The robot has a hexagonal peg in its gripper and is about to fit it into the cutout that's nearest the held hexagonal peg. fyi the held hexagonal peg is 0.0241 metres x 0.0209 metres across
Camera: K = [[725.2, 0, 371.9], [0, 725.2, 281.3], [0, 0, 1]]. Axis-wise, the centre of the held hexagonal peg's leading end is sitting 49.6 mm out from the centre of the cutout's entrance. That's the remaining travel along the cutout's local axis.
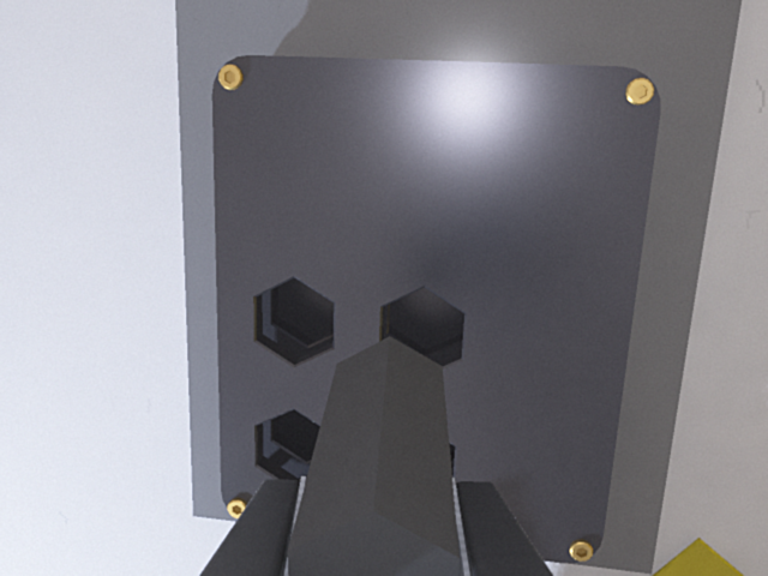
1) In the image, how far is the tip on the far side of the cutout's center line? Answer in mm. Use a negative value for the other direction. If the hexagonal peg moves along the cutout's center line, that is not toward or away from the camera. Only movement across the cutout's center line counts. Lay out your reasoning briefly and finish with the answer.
Tip at [389, 392], cutout at [421, 333]
Gap along the axis ≈ 49.6 mm
Pushed straight in, it lands at [414, 318]
Its miss has a component of 12.2 px to the near side
Scale that way ≈ 3.55 px/mm
Offset = 12.2 / 3.55 = 3.4 mm
=> -3.4
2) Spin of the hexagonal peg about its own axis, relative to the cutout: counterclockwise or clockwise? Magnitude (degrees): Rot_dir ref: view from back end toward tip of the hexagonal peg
2° counterclockwise
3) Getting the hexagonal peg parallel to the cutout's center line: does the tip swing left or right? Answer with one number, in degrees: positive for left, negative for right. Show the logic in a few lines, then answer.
Tip at [389, 392]
50 mm back along its center line: [376, 552]
If it were straight, that would be at [339, 540]
The difference has a component of 38.8 px right
At about 7.46 px/mm, that's 38.8 / 7.46 = 5.2 mm
Its back end leans asin(5.2 / 50) = 6° that way, so its tip points left
=> -6
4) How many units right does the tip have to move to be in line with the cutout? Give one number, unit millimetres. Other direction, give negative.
3.2
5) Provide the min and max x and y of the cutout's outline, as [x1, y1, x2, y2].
[380, 290, 464, 375]
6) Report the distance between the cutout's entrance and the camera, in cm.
19.5 cm
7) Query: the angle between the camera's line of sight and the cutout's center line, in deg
19
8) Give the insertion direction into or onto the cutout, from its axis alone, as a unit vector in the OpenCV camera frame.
[0.16, -0.25, 0.95]
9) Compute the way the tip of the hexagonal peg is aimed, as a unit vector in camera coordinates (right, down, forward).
[0.06, -0.28, 0.96]
